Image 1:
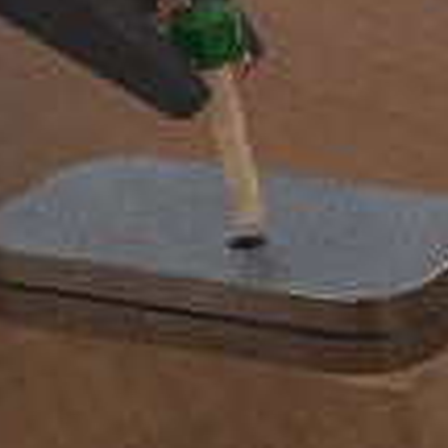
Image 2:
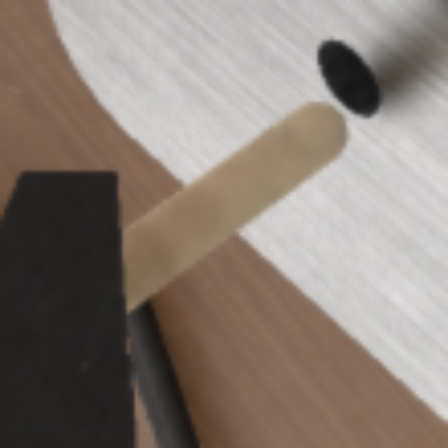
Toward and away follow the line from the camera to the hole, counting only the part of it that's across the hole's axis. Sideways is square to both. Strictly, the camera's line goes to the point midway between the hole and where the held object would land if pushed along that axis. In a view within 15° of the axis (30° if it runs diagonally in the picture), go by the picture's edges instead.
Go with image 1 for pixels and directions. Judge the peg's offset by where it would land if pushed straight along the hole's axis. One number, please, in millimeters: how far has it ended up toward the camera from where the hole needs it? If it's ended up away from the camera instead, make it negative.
-3 mm

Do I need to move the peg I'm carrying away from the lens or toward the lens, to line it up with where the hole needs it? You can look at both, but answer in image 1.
I need to move it toward the lens.

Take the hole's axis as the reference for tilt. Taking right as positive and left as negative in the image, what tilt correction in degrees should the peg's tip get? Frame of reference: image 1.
-5°

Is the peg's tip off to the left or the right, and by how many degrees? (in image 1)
The right, 5°

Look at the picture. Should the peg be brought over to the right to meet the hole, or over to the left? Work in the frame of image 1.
left

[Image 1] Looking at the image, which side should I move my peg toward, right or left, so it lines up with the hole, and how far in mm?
Left, 1 mm
